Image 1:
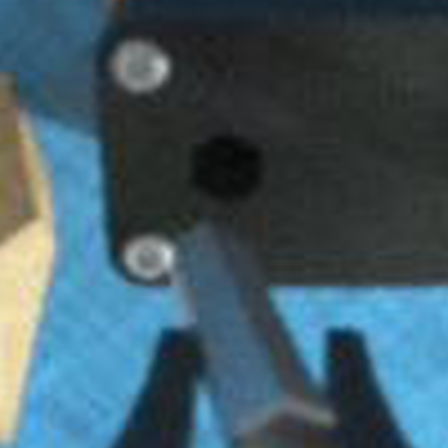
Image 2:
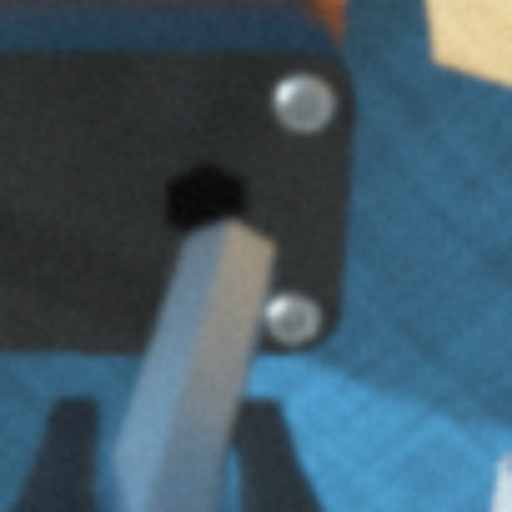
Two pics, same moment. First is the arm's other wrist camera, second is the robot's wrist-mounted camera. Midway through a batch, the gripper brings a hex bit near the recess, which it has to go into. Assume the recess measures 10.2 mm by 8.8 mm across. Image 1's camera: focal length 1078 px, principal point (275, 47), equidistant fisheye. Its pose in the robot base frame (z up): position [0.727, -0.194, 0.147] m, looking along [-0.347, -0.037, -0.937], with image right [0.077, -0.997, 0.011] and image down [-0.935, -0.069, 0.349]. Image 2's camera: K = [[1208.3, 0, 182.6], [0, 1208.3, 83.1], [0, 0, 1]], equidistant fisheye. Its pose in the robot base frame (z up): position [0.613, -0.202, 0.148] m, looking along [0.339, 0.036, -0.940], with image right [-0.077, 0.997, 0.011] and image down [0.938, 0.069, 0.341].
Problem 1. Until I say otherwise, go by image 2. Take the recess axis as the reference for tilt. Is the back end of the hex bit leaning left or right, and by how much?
Left, 13°
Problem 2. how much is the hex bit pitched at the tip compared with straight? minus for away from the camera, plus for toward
+7°
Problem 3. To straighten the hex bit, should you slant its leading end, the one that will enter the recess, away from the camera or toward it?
away
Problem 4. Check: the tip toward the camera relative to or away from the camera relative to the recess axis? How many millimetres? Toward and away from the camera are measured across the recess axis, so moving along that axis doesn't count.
toward, 2 mm
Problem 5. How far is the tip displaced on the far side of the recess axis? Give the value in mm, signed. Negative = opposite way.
-2
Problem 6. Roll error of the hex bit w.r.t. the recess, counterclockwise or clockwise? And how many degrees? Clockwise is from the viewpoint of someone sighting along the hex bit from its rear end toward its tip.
0°
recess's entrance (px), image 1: (226, 168)
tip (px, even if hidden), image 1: (205, 259)
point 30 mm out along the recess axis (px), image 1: (217, 309)
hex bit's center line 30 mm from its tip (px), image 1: (263, 398)
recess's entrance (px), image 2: (207, 204)
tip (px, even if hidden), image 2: (231, 257)
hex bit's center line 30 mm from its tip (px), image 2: (164, 490)
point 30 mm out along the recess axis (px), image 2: (217, 357)
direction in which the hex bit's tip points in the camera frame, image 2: [0.20, -0.46, 0.86]
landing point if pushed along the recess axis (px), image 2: (224, 183)
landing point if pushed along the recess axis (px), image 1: (212, 187)
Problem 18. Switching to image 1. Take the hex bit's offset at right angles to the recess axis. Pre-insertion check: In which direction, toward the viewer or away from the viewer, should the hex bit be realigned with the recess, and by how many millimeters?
Toward the viewer, 3 mm
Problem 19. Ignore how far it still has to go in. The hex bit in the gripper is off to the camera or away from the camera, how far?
Away from the camera, 3 mm.
